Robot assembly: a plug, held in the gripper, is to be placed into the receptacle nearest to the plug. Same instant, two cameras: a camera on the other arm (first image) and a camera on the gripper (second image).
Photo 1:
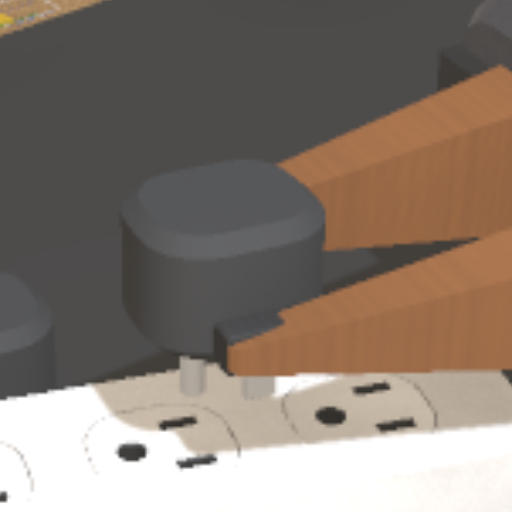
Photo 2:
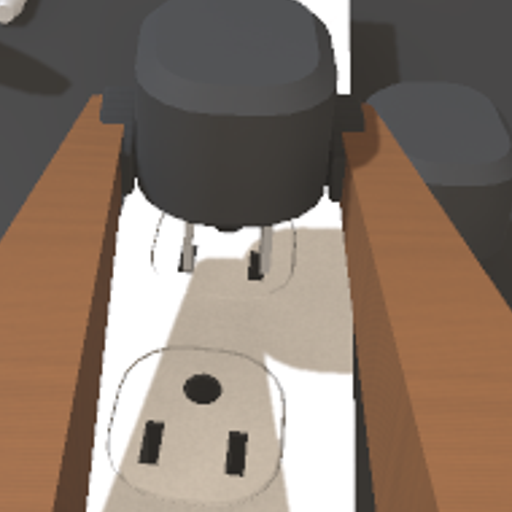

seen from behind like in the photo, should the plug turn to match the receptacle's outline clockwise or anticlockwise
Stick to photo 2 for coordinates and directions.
clockwise
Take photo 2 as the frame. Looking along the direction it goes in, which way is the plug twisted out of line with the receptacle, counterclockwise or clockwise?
It's twisted 6.0° counterclockwise out of line.
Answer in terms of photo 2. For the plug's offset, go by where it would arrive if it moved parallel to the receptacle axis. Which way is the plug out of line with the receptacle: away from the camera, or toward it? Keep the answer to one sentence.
It is out of line toward the camera.
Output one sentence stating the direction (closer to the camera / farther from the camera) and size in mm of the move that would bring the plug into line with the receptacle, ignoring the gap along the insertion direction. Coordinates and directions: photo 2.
Move it 12.1 mm farther from the camera.
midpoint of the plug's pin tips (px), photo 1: (220, 384)
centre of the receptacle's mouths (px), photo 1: (161, 446)
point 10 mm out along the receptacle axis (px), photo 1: (161, 404)
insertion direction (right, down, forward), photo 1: [0.02, 0.84, 0.54]
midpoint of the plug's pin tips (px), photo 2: (226, 240)
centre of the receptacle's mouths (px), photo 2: (224, 243)
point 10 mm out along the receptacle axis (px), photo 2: (227, 201)
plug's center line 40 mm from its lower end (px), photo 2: (236, 37)
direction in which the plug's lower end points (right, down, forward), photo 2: [-0.02, 0.86, 0.51]
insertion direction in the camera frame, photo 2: [-0.02, 0.86, 0.51]
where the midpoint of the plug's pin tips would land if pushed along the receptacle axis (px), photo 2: (223, 289)
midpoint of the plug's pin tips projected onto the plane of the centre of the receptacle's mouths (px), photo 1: (220, 432)
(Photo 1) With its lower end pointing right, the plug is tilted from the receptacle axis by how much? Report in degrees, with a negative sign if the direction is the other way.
0.0
